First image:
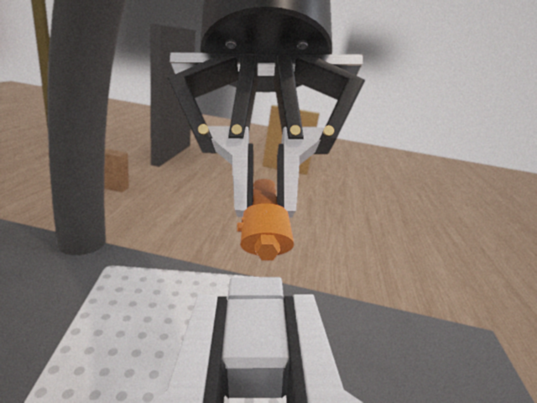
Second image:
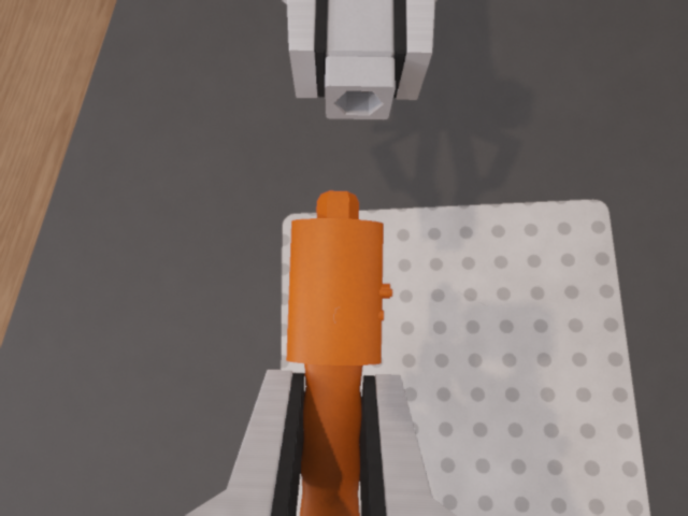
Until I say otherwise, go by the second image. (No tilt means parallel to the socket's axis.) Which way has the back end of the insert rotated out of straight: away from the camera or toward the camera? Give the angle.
Away from the camera, 7.0°
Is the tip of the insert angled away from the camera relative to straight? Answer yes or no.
no
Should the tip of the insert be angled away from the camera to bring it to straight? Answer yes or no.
yes
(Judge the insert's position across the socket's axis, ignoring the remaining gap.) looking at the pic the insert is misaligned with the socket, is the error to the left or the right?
to the left
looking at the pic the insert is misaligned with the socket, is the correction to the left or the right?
to the right
